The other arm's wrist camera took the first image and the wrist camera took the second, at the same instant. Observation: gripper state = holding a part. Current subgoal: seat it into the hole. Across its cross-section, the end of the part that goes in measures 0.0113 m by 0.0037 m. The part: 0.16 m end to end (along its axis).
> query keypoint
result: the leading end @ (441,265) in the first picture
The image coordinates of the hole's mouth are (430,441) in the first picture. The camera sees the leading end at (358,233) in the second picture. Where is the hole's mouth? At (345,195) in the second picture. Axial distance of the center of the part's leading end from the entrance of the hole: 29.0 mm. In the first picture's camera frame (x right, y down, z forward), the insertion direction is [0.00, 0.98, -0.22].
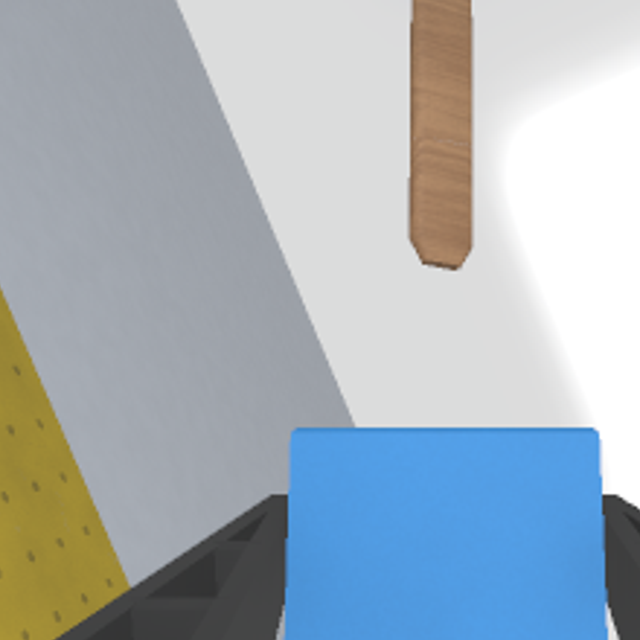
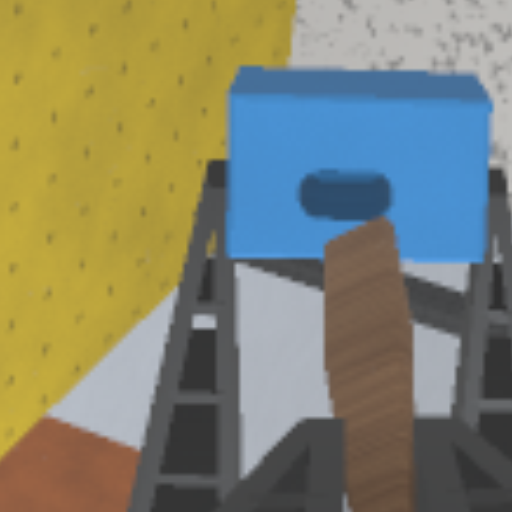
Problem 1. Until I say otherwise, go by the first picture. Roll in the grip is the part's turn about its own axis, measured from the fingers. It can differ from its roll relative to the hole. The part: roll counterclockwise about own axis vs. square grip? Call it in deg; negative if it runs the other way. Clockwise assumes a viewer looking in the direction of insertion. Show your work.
Across its leading end, its midline runs from (422,261) to (459,268)
Square in the fingers, that would run from (420,264) to (462,265)
So it's rolled about 24° counterclockwise
Answer: 24

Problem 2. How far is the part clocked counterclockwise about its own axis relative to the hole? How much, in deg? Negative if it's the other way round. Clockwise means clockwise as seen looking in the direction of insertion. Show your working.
Across its leading end, its midline runs from (422,261) to (459,268)
Matched to the hole, that would run from (420,265) to (462,265)
So it's rolled about 27° counterclockwise
Answer: 27

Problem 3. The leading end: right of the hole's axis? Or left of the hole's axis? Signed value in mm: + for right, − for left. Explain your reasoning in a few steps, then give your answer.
Leading end at (441,265), hole at (430,441)
Gap along the axis ≈ 29.0 mm
Pushed straight in, it lands at (442,441)
Its miss has a component of 11.5 px right
Scale that way ≈ 6.44 px/mm
Offset = 11.5 / 6.44 = 1.8 mm
Answer: 1.8

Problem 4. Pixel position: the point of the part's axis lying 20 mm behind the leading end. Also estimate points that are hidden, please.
(441,151)

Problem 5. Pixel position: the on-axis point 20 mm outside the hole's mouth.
(430,318)

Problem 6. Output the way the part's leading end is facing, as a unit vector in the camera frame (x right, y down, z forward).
[-0.01, 0.97, -0.23]

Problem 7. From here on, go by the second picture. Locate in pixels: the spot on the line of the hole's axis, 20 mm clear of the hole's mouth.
(346,220)

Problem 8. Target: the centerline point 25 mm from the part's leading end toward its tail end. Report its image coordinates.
(362,273)

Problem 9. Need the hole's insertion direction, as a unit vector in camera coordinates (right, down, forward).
[-0.02, -0.26, 0.97]

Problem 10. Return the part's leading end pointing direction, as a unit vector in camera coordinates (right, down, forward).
[-0.02, -0.25, 0.97]

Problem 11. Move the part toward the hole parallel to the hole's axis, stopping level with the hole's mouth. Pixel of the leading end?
(356,195)
